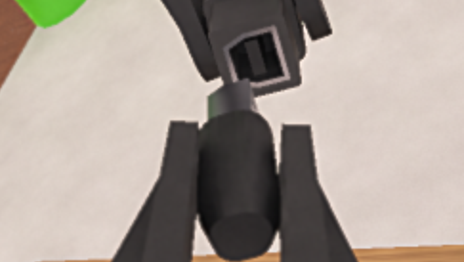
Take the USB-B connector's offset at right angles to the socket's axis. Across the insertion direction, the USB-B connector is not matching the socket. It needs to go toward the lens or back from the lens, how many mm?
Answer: Toward the lens, 2.7 mm.
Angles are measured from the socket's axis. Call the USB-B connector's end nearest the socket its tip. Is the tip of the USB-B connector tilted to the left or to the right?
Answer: The tip is tilted to the left.
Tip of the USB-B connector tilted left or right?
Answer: Left
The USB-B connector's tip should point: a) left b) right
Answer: b
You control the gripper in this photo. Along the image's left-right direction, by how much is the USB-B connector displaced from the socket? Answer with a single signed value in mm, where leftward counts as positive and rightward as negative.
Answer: +3.7 mm
